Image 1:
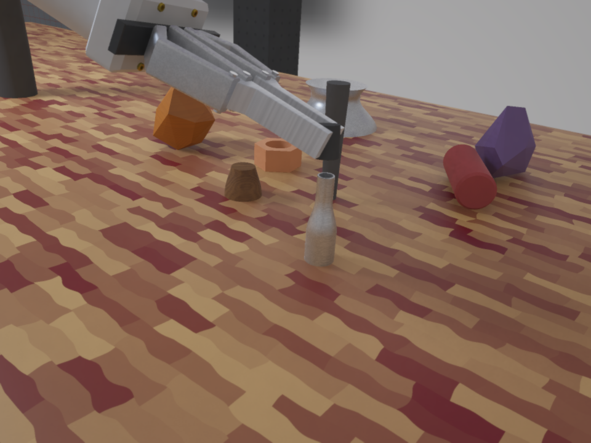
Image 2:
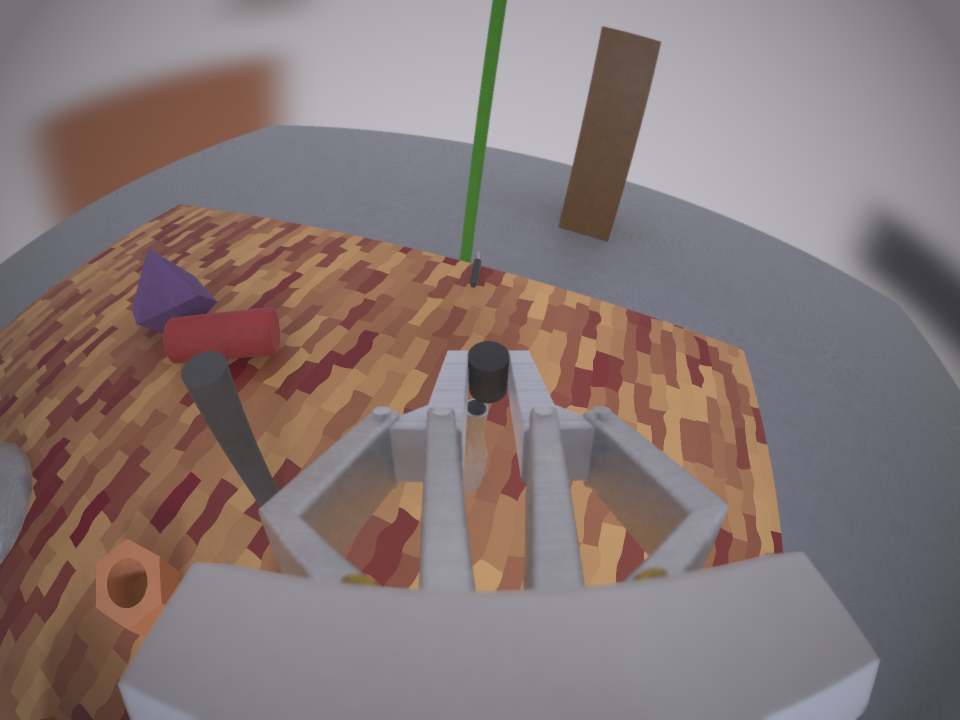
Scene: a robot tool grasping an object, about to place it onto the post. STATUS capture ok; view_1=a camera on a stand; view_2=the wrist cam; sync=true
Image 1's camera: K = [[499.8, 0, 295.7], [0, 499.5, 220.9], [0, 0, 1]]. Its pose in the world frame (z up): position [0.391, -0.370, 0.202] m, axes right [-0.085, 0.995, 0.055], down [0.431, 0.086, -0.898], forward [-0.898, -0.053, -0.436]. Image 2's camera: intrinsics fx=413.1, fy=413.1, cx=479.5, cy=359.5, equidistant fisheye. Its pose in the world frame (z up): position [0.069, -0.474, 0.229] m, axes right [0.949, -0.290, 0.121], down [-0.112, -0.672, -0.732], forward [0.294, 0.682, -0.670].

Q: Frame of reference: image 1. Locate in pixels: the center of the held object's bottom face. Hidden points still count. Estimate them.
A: [326, 158]
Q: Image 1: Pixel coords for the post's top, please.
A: [326, 175]
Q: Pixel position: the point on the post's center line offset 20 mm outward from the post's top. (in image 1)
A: [329, 142]
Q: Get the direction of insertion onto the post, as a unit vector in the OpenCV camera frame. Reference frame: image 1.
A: [-0.05, 0.90, 0.44]
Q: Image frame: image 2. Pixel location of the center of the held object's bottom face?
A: [487, 388]
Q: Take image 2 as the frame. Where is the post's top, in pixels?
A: [476, 407]
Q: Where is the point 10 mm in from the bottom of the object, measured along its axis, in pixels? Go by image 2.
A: [488, 372]
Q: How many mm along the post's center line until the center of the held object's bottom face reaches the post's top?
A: 11.7 mm
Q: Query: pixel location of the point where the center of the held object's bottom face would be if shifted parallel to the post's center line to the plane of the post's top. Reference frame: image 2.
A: [484, 407]
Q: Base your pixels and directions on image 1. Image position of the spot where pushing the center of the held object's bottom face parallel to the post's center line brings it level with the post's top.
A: [324, 177]
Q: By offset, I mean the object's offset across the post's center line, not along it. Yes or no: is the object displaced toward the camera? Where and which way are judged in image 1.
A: Yes
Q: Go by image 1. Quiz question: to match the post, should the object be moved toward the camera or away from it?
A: Away from it
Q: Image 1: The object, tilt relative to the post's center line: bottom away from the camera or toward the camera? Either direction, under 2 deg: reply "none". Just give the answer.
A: Toward
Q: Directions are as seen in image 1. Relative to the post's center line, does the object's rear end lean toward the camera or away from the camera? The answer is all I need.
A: Away
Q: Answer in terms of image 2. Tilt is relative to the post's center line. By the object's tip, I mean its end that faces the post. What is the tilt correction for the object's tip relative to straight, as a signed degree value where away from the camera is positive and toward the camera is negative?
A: -6°
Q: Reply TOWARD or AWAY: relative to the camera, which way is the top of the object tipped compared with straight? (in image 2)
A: TOWARD
